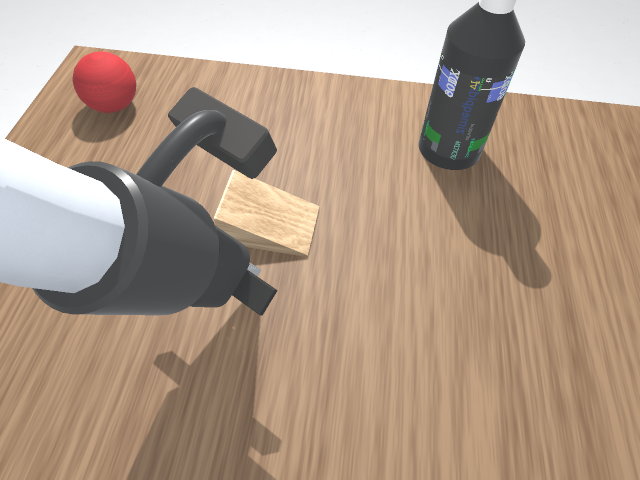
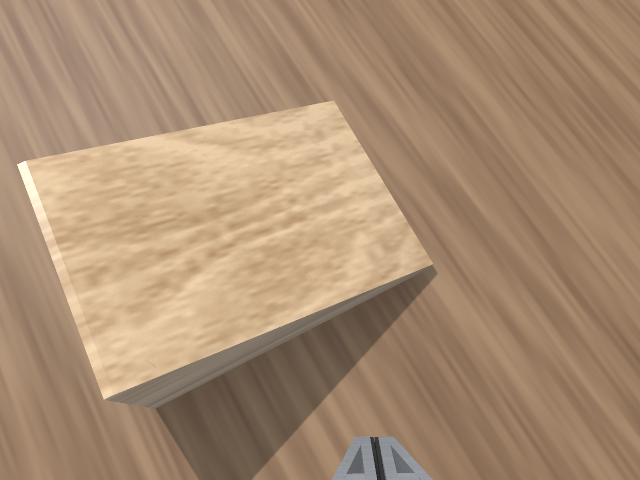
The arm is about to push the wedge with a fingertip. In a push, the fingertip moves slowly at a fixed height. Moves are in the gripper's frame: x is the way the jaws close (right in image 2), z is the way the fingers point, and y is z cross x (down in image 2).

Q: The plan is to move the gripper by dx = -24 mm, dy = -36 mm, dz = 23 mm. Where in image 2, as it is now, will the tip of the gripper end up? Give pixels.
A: (269, 270)

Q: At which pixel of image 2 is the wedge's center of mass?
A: (206, 247)

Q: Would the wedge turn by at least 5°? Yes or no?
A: Yes
